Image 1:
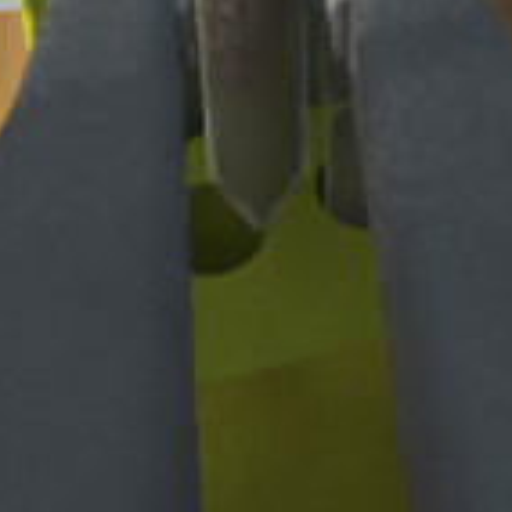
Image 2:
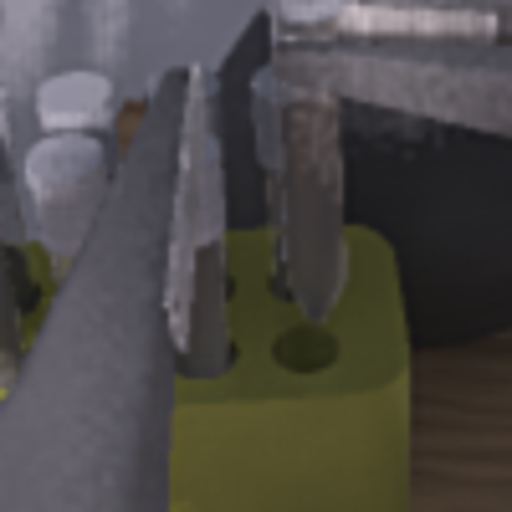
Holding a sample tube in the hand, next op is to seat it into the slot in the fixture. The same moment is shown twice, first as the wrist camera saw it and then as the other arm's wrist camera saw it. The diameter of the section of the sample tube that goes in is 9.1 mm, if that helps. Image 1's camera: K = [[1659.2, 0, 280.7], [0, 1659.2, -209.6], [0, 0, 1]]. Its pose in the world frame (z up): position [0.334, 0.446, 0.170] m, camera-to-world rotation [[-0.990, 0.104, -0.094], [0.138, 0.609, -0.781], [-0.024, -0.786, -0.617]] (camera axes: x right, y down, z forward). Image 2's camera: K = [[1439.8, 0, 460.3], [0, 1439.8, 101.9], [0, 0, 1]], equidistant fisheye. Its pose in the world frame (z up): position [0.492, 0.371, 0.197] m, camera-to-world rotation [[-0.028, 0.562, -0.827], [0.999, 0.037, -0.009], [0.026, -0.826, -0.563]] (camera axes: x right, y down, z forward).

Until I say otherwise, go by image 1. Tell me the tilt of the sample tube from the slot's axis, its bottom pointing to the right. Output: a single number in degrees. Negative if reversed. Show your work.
Bottom at (261, 221)
20 mm back along its center line: (254, 77)
If it were straight, that would be at (254, 77)
The difference has a component of 0.0 px to the left
At about 11.49 px/mm, that's 0.0 / 11.49 = 0.0 mm
Its tail end leans asin(0.0 / 20) = 0° that way
Answer: 0
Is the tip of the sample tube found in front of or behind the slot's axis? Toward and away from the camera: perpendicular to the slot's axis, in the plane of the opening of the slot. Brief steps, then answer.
Image 1: bottom at (261, 221), slot at (210, 227)
Image 2: bottom at (318, 319), slot at (306, 349)
Let g be the gap along the axis, d the offset away from image 1's camera, and s the offset to the right in image 1
s ≈ 4.9 mm
In image 1 it looks 0.1 mm out along the axis: 0.61 g + 0.8 d - 0.02 s = 0.1
In image 2 it looks 2.2 mm across the axis (right is positive): -0.98 d + 0.21 s = 2.2
Solving: g = 1.9 mm, d = -1.2 mm
Answer: in front
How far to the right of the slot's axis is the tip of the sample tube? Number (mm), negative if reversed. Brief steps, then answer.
Bottom at (261, 221), slot at (210, 227)
Gap along the axis ≈ 1.9 mm
Pushed straight in, it lands at (262, 233)
Its miss has a component of 51.2 px to the right
Scale that way ≈ 10.49 px/mm
Offset = 51.2 / 10.49 = 4.9 mm
Answer: +4.9
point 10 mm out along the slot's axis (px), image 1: (205, 159)
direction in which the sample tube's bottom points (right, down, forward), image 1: [0.02, 0.79, 0.62]
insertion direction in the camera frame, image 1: [0.02, 0.79, 0.62]
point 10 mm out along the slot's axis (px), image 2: (303, 302)
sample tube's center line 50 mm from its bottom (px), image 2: (306, 52)
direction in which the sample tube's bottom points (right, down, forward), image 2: [-0.03, 0.83, 0.56]
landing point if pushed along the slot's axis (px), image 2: (318, 328)
